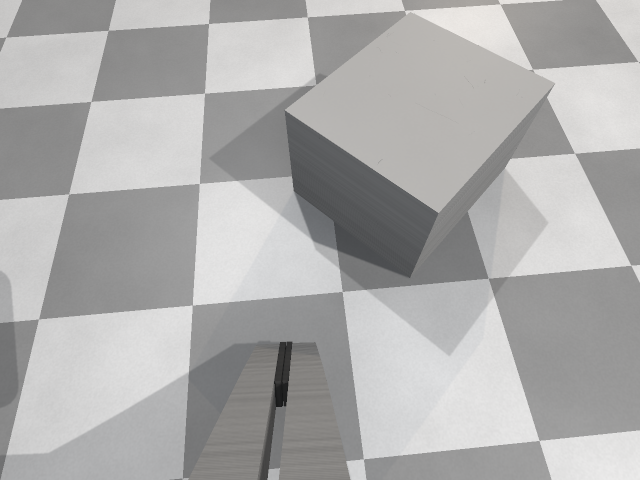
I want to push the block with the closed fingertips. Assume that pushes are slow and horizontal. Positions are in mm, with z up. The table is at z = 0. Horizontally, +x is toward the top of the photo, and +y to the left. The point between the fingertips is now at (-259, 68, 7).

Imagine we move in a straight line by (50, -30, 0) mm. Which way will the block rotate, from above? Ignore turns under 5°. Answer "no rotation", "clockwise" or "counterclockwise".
no rotation

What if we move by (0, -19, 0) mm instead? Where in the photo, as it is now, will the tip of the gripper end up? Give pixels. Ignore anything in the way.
(351, 352)

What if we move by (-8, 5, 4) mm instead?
(266, 378)
